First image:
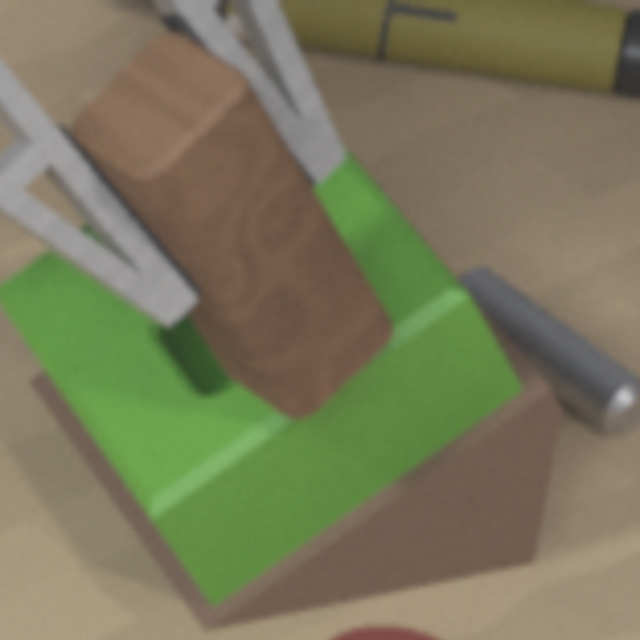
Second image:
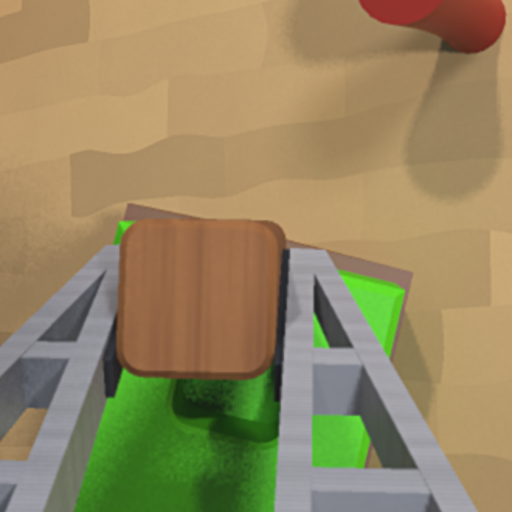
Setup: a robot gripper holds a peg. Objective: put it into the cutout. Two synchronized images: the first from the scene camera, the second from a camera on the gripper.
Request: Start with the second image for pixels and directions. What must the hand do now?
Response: Roll the peg 12° clockwise, as seen from its tail end. Shift the peg 1.1 mm to the right and 16.4 mm toward the bottom of the picture. Then guide it straight in.
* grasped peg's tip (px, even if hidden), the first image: [312, 352]
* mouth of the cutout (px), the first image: [234, 318]
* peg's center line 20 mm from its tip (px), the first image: [250, 252]
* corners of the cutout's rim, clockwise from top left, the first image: [145, 322], [264, 238], [325, 315], [204, 401]
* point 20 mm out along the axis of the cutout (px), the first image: [171, 220]
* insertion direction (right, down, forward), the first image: [0.48, 0.52, 0.71]
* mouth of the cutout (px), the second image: [236, 378]
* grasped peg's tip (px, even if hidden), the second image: [229, 276]
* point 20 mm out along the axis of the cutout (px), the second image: [226, 399]
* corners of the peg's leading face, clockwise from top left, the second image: [180, 224], [280, 226], [278, 328], [177, 325]
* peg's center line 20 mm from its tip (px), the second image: [218, 283]
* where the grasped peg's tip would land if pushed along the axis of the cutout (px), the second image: [230, 275]
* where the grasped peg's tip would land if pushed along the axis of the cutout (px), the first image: [318, 363]
